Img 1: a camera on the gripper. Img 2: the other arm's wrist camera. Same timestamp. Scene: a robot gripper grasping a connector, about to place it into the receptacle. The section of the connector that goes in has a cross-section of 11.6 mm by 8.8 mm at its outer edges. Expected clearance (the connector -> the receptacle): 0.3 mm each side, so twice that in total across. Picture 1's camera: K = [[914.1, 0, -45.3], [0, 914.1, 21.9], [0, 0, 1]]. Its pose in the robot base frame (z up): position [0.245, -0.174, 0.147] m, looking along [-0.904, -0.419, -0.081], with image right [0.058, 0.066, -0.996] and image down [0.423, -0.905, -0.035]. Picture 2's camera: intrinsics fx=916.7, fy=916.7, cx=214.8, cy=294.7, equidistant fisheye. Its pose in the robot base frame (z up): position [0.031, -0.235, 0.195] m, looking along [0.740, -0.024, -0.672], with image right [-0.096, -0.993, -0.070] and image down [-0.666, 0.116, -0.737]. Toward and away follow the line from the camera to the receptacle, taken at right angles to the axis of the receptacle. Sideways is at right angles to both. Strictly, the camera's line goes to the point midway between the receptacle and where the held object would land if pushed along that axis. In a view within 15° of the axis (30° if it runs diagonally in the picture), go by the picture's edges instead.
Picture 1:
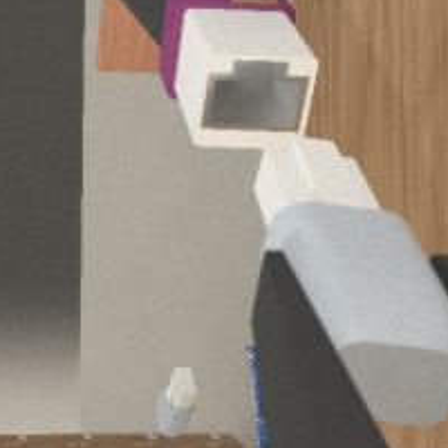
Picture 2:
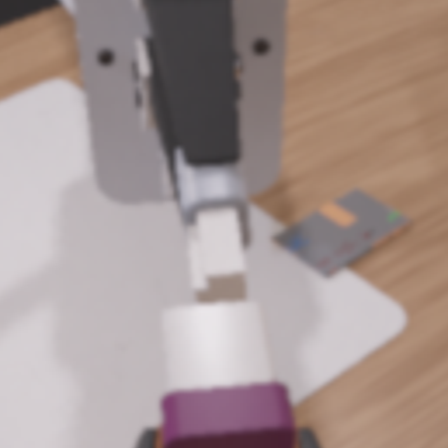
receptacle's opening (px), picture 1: (254, 102)
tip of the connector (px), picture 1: (302, 172)
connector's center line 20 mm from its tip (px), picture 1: (345, 271)
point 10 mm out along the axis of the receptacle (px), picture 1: (272, 139)
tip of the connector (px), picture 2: (227, 295)
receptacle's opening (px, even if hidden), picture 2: (213, 338)
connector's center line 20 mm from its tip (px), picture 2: (215, 211)
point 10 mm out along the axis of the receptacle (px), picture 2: (207, 291)
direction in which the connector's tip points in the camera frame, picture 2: [0.10, 0.77, -0.62]
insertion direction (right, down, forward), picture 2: [0.10, 0.74, -0.66]
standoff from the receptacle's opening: 12 mm
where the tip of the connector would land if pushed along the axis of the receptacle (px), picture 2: (235, 351)
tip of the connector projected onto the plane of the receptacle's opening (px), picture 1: (278, 125)
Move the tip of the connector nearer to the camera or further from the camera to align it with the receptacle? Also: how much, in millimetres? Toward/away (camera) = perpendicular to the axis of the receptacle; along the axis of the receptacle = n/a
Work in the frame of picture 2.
4 mm nearer
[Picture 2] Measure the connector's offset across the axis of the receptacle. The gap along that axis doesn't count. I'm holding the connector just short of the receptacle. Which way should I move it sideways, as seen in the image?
Left.
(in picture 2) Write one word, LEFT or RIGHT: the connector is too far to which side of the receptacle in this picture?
RIGHT
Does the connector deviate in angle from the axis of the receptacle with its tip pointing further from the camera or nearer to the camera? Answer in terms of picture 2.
further
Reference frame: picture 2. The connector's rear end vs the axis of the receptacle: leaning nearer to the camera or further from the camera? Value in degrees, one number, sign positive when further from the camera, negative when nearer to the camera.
-3
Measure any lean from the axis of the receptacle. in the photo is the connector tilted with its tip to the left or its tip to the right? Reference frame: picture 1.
right
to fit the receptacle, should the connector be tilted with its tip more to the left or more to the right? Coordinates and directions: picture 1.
left
